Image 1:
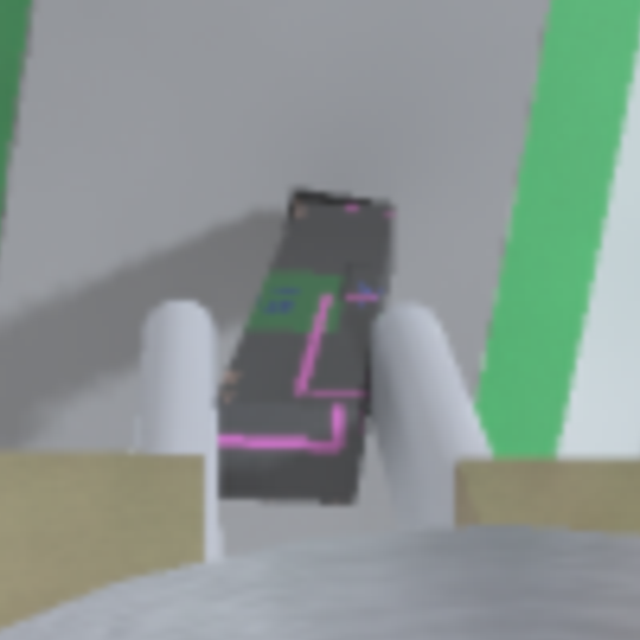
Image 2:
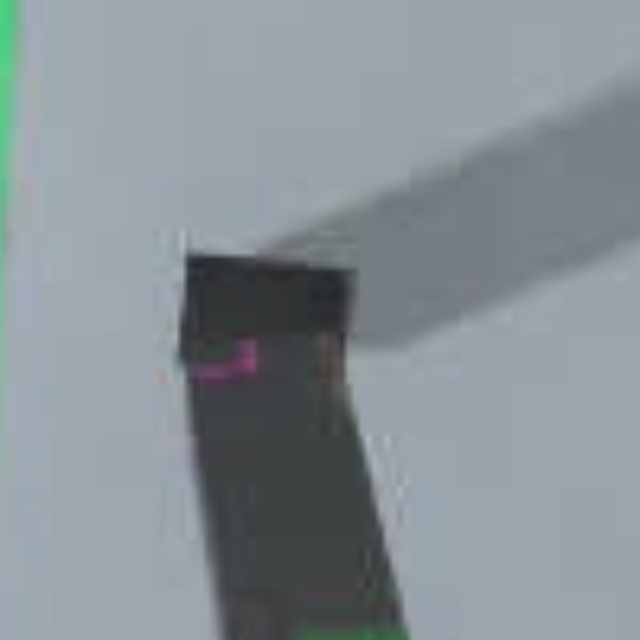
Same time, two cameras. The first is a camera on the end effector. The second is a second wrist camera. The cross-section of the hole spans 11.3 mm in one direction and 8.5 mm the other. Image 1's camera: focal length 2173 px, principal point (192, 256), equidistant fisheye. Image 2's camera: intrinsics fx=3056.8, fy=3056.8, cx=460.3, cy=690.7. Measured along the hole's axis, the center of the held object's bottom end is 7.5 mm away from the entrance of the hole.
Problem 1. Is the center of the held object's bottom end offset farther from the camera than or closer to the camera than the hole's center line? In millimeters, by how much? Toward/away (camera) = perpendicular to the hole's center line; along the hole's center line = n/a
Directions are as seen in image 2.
Farther, 1 mm

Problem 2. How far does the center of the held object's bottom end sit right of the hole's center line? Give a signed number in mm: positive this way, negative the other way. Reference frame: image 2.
0

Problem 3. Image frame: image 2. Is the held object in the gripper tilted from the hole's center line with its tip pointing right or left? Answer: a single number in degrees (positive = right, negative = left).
-7

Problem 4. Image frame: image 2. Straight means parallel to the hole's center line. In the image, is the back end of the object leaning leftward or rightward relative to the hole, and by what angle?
Rightward, 7°

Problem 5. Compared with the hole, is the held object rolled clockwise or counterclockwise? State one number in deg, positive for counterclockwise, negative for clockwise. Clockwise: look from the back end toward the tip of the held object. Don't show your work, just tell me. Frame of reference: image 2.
+8

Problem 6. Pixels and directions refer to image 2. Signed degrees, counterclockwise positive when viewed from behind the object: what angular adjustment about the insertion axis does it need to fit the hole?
-8
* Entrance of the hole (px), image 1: (338, 234)
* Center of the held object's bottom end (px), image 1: (345, 237)
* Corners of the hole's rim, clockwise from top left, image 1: (291, 187), (397, 204), (383, 280), (278, 264)
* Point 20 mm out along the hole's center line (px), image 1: (350, 279)
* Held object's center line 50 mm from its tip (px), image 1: (311, 359)
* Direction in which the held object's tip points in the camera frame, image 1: [0.12, -0.20, 0.97]
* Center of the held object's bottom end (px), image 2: (261, 387)
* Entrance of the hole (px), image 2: (266, 317)
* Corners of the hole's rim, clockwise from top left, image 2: (187, 250), (357, 269), (342, 381), (176, 363)
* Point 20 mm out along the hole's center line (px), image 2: (258, 466)
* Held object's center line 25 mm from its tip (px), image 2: (302, 597)
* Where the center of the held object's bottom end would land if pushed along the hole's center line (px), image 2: (263, 334)
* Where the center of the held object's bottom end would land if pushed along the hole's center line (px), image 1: (340, 222)

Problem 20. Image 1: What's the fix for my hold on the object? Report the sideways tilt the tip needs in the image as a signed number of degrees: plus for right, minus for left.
-7°

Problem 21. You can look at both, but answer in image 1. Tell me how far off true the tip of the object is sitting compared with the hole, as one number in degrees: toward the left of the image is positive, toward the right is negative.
-7°
